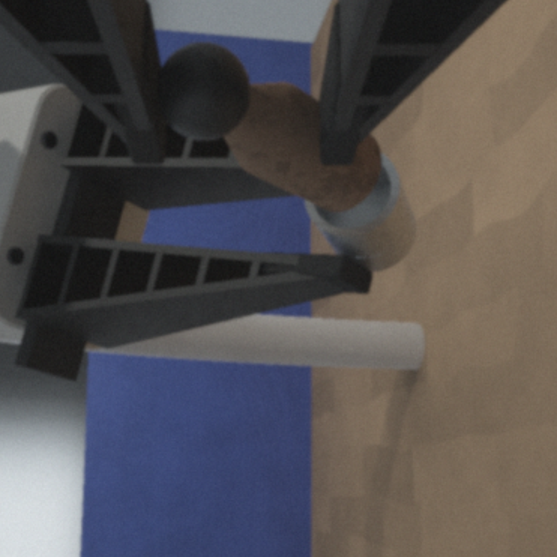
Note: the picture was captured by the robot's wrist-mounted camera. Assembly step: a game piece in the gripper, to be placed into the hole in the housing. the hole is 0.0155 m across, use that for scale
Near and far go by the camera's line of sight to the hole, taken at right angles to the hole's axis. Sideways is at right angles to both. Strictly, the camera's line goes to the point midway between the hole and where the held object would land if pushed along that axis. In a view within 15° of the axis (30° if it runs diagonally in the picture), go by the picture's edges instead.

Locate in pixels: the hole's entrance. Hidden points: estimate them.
x=351, y=190

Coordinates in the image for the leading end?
x=346, y=171

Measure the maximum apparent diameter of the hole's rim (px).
81 px

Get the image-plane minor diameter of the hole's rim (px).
71 px

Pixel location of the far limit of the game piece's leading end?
x=332, y=142

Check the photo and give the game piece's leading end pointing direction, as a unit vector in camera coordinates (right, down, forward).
[0.65, 0.16, 0.74]

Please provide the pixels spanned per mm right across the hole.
5.3

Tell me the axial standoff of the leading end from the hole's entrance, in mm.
13.2 mm

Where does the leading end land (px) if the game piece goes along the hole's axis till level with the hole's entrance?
x=361, y=198

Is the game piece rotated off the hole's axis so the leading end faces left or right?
right

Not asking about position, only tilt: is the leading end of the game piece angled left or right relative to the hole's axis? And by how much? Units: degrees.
right, 20°

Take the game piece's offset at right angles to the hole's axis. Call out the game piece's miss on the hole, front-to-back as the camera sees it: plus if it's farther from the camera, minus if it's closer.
-2.5 mm

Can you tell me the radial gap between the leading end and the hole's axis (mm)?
2.7 mm
